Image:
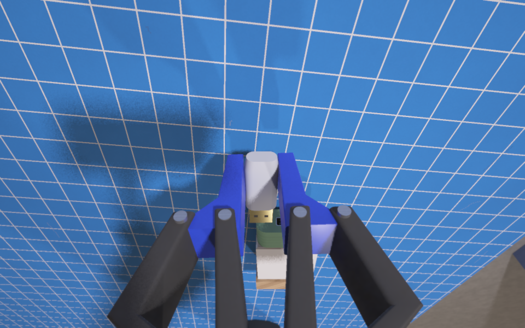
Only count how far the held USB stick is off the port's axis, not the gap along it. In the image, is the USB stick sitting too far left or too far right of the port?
Left

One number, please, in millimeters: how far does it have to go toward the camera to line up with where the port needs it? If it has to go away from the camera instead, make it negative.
-9.4 mm

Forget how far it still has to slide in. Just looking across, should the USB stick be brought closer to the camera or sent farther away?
farther away

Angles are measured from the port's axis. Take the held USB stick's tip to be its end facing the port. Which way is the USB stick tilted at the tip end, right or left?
Left
